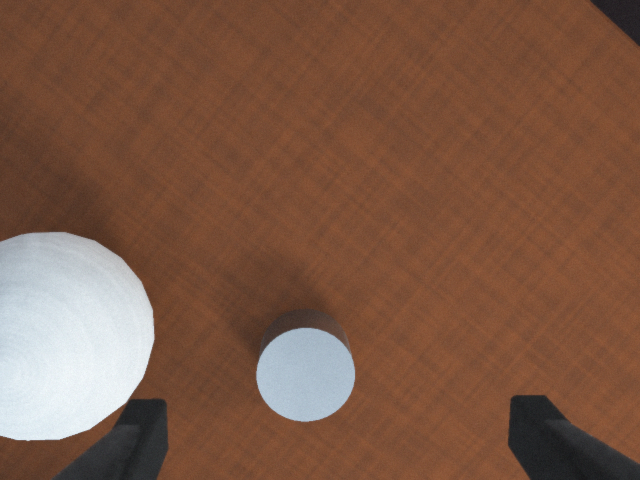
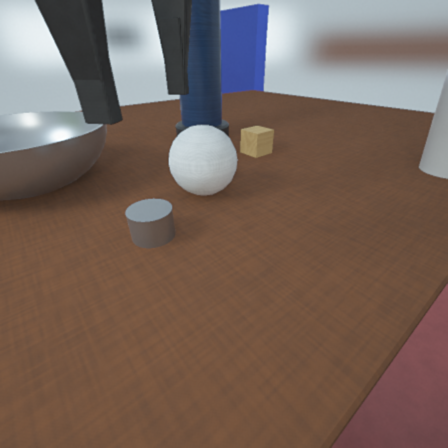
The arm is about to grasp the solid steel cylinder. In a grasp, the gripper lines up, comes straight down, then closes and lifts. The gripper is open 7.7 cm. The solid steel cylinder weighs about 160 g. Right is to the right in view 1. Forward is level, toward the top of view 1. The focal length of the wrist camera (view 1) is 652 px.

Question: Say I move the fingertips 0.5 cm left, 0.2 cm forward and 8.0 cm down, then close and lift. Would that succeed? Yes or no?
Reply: No
